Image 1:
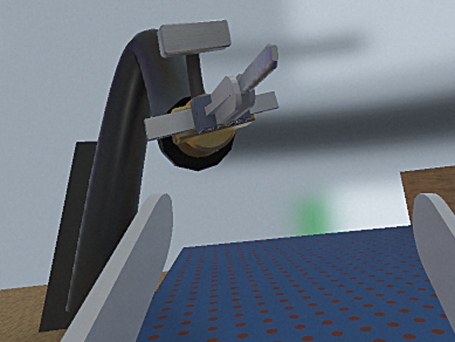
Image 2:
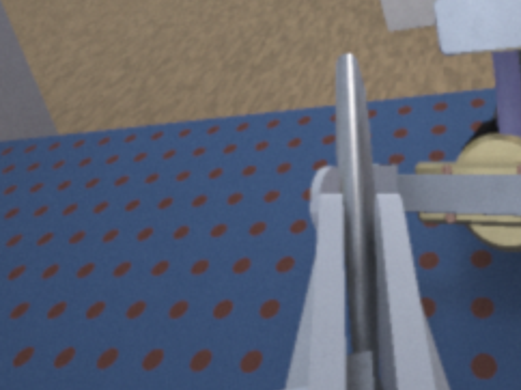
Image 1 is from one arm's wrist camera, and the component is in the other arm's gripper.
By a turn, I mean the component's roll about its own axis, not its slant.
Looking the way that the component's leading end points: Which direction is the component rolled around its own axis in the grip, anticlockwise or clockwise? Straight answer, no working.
anticlockwise

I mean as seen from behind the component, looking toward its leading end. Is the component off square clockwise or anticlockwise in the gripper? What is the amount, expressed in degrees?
15° anticlockwise

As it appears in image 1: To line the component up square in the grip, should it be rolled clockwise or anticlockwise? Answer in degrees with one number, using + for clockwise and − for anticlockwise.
-15
